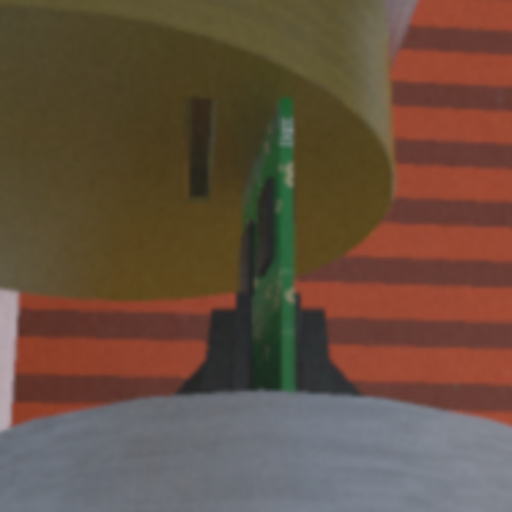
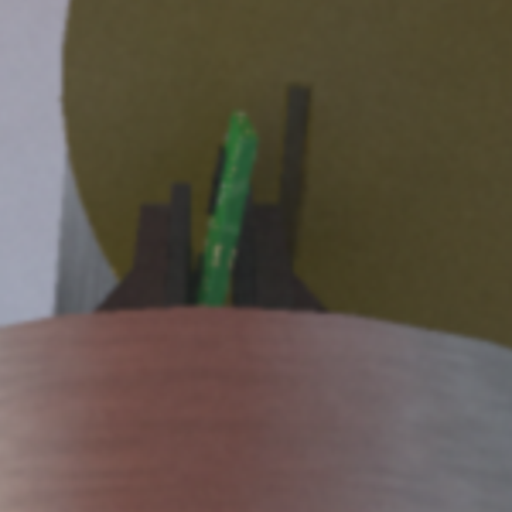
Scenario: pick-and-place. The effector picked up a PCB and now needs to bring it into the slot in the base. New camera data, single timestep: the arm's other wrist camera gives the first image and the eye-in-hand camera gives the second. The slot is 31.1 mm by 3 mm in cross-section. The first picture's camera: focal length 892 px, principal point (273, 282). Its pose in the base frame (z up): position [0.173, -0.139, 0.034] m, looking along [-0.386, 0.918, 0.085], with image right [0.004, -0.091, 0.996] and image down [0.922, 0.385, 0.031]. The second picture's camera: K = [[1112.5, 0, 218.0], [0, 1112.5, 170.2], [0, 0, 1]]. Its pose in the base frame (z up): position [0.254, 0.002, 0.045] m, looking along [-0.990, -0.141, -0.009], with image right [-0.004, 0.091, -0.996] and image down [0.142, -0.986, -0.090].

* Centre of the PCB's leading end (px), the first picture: (265, 149)
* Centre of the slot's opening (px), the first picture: (199, 156)
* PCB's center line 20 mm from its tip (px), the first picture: (264, 276)
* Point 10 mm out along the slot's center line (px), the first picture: (197, 217)
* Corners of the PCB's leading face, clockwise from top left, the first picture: (280, 95), (292, 97), (252, 193), (242, 192)
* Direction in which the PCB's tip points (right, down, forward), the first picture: [0.00, -0.94, 0.35]
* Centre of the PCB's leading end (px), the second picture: (216, 217)
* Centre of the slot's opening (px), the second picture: (289, 201)
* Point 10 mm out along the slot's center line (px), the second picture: (294, 211)
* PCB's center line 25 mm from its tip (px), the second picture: (216, 248)
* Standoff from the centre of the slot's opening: 0 mm
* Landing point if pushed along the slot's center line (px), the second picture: (216, 217)
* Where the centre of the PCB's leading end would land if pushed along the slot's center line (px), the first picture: (265, 148)
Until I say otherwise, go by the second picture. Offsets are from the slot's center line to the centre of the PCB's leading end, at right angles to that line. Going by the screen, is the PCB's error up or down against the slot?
The error is down on the screen.
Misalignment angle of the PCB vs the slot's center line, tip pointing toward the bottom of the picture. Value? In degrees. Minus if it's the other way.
0
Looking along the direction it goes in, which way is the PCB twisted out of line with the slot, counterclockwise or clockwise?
It's twisted 6° clockwise out of line.
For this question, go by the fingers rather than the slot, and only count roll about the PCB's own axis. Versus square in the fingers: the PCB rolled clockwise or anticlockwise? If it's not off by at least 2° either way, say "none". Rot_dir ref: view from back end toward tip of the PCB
Clockwise
